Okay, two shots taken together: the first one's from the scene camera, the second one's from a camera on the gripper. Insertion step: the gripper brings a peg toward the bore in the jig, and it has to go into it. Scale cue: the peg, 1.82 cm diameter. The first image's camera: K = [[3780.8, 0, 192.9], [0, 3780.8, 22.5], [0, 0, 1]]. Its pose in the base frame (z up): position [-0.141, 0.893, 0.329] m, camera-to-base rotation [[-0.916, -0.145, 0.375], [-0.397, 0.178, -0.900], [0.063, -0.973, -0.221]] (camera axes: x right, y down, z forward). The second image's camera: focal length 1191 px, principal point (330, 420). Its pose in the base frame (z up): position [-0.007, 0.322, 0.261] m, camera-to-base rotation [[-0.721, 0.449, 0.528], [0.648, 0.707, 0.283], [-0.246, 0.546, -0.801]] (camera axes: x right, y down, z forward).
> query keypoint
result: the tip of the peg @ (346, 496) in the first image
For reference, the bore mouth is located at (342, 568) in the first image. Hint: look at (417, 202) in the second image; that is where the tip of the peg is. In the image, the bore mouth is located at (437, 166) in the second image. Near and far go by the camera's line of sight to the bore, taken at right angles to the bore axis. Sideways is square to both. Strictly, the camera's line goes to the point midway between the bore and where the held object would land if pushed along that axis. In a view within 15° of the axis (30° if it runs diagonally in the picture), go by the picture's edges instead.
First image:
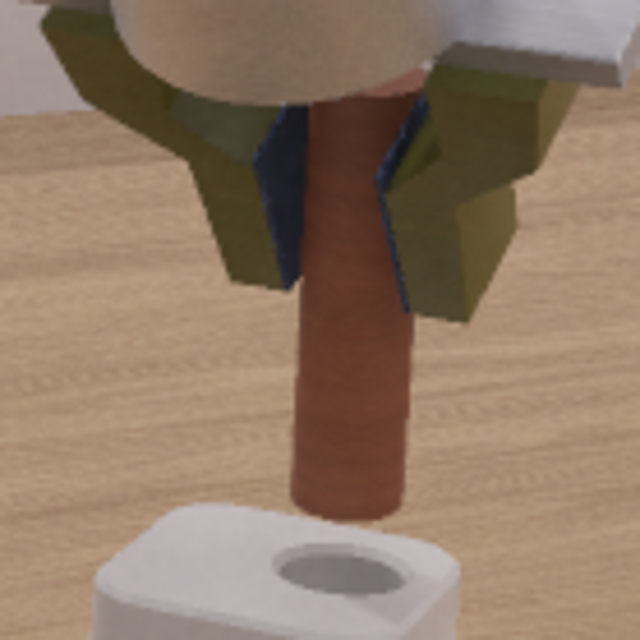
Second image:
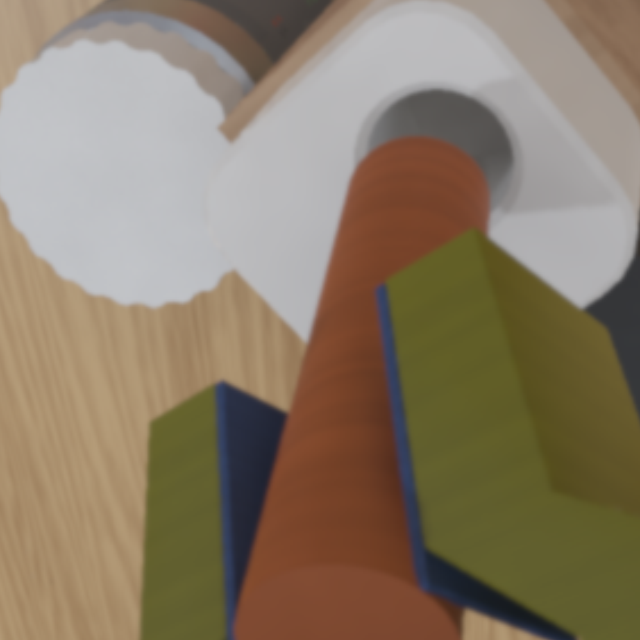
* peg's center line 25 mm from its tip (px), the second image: (400, 312)
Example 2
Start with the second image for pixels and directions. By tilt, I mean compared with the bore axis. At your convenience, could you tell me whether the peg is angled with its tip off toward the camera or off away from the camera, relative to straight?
Toward
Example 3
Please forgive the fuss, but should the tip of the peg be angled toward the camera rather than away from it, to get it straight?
No
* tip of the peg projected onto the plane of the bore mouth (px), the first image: (341, 568)
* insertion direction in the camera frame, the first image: [-0.06, 0.97, 0.22]
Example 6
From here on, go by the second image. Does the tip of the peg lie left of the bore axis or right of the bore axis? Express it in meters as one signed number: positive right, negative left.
-0.0003
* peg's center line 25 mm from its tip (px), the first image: (354, 354)
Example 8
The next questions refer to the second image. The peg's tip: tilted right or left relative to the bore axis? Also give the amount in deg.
8° left
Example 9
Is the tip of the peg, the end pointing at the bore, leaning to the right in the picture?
No
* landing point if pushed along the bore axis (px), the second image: (435, 166)
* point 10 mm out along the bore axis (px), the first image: (347, 509)
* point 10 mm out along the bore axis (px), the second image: (423, 195)
